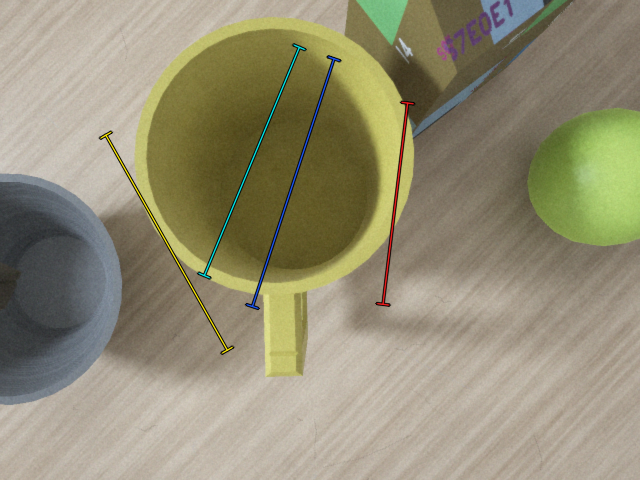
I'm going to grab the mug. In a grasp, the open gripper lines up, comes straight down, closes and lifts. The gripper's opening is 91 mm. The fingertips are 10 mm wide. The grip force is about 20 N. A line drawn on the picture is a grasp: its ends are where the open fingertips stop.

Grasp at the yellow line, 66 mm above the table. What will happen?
The fingers miss it, and close on air.
